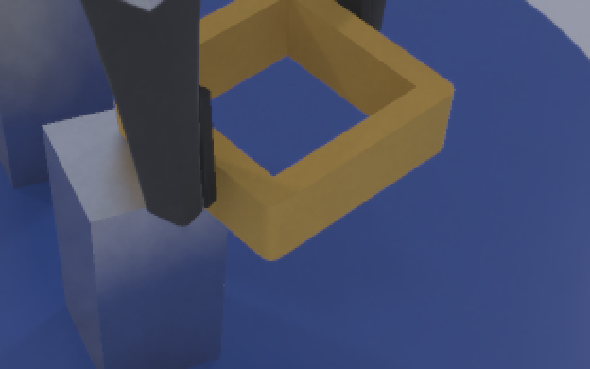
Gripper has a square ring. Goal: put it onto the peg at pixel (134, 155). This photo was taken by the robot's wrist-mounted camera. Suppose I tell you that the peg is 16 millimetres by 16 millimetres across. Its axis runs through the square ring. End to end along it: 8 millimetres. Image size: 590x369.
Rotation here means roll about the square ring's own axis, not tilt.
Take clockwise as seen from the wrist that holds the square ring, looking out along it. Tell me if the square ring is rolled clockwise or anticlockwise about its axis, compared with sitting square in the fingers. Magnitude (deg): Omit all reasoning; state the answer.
15° clockwise
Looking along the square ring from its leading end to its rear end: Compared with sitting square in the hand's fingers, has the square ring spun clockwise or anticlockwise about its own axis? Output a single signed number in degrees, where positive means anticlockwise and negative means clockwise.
15
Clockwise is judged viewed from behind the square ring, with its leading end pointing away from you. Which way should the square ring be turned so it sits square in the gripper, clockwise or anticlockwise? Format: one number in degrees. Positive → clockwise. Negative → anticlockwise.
-15
